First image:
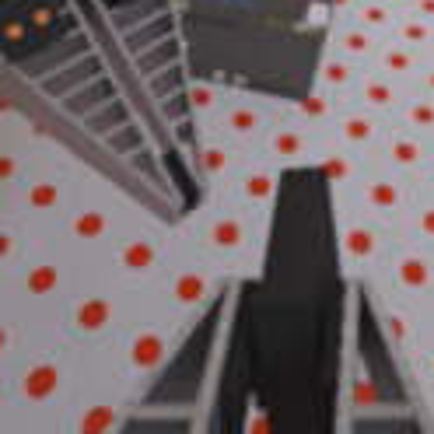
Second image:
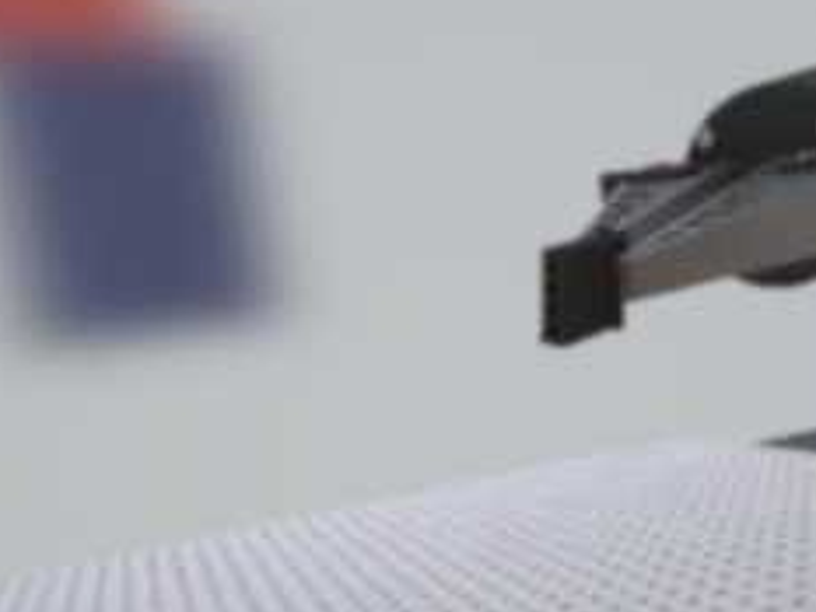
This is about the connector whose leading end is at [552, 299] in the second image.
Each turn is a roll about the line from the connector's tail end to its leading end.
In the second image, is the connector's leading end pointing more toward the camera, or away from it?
toward
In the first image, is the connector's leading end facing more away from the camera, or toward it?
away
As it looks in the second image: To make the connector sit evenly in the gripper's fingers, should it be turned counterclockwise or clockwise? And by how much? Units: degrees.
counterclockwise, 6.4°
